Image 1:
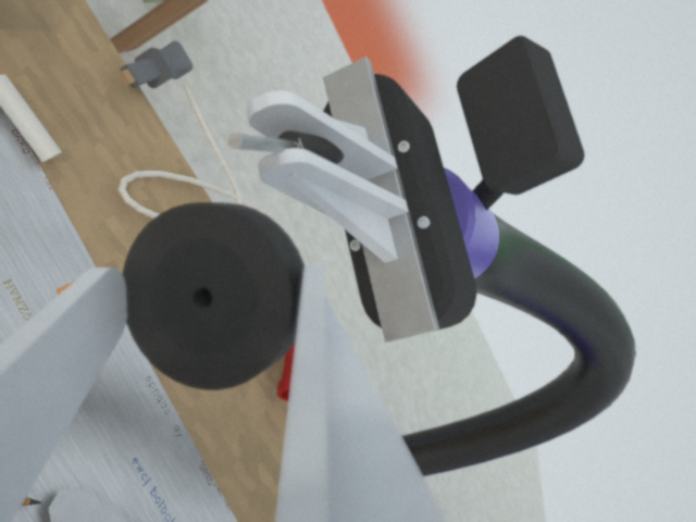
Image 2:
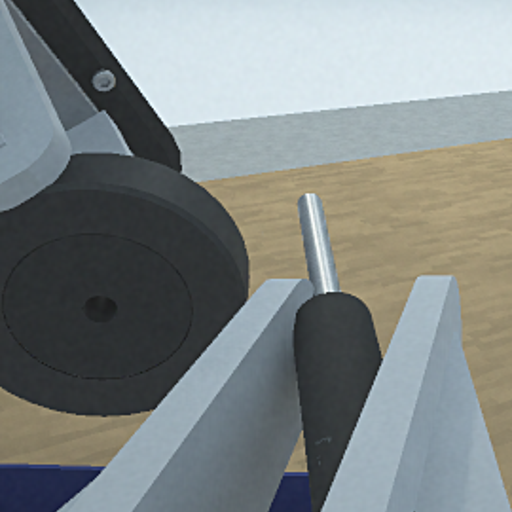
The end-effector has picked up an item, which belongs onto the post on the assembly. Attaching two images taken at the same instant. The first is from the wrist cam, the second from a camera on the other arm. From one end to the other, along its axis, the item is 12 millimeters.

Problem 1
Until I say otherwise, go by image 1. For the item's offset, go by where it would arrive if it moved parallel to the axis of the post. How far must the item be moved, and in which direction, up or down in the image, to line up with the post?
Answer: 33.6 mm up

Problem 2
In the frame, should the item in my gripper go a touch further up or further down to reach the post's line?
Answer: up

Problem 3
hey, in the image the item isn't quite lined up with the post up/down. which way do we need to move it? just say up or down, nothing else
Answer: up

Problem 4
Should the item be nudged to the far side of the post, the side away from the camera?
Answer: No

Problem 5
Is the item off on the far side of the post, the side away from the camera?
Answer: Yes

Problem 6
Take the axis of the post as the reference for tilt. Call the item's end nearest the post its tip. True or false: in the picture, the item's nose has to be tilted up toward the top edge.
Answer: True

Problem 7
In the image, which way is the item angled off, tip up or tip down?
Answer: Tip down
